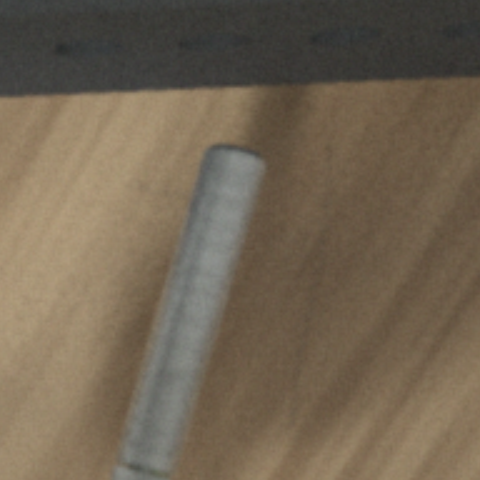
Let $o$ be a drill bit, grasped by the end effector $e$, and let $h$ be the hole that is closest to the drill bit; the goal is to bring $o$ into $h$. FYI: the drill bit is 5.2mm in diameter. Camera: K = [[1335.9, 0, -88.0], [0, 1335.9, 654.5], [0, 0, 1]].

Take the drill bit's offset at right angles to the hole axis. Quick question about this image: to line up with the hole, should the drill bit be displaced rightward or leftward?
It should be displaced leftward.
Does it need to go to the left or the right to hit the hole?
left
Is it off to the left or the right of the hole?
right
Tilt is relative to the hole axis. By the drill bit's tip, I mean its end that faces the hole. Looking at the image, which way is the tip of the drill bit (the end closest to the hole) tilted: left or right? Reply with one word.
right
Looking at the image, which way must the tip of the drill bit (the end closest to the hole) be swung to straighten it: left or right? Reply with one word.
left
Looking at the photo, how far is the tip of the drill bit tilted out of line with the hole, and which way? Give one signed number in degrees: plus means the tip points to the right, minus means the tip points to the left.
15°
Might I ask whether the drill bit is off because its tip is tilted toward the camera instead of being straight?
No
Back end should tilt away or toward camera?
away
